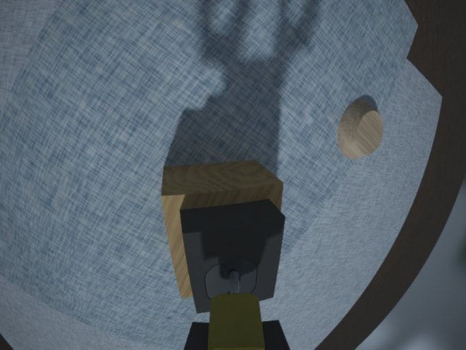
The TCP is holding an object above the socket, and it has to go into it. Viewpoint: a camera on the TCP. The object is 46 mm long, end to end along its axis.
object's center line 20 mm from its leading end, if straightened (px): (246, 312)
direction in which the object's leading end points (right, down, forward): [-0.04, -0.24, 0.97]
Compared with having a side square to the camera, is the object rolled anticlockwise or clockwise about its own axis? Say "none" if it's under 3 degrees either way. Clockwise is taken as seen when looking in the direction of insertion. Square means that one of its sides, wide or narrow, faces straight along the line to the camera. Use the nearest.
none
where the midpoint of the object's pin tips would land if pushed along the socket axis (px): (231, 277)
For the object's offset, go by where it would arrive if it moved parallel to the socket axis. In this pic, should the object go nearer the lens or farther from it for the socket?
Farther
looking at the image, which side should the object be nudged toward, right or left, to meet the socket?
left
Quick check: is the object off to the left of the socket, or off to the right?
It's off to the right.
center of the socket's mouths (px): (231, 282)
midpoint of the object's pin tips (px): (234, 284)
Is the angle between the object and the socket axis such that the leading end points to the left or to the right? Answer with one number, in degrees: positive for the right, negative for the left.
+15
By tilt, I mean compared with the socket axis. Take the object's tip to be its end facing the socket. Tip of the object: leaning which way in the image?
Right
